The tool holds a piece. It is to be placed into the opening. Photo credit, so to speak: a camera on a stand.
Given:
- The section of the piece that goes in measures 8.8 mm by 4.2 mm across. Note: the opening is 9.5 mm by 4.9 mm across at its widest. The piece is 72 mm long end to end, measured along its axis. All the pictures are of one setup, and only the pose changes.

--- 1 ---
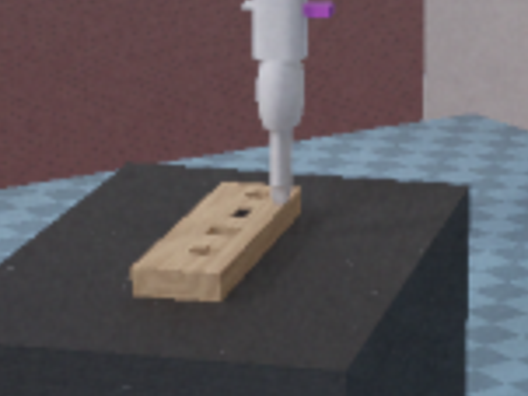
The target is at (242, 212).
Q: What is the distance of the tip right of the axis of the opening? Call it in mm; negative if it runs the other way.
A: +11.5
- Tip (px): (281, 201)

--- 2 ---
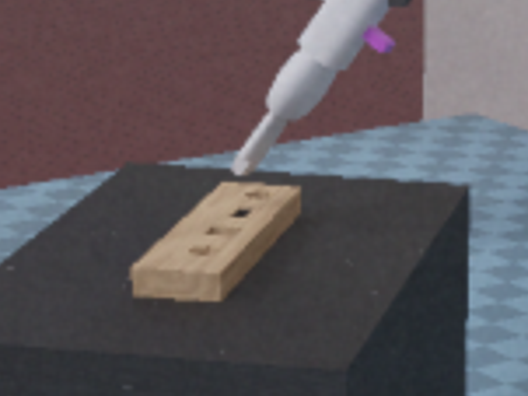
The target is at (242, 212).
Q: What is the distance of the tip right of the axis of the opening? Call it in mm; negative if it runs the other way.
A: -0.5
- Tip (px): (240, 172)

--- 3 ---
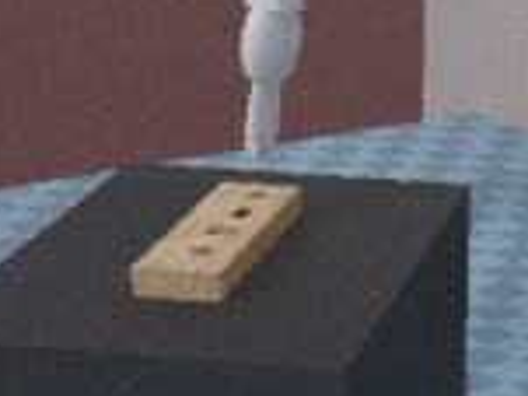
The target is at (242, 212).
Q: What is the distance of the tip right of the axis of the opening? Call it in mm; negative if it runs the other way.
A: +5.1
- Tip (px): (259, 155)

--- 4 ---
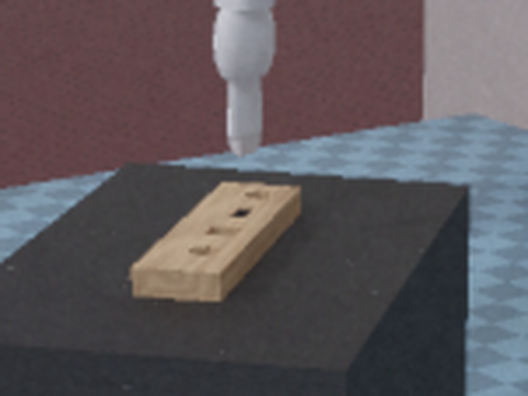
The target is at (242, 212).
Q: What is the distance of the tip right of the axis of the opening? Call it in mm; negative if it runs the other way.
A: +1.0
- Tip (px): (245, 153)

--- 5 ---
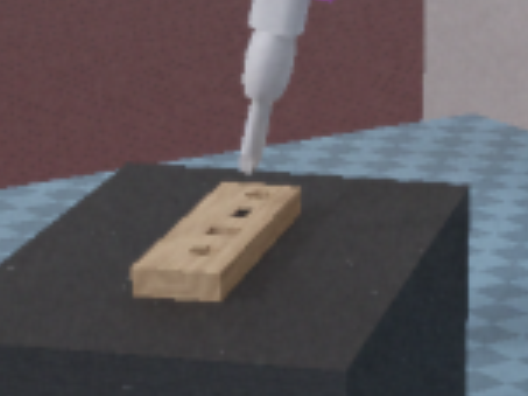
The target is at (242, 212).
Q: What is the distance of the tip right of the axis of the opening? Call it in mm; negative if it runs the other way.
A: +1.9
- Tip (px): (248, 170)
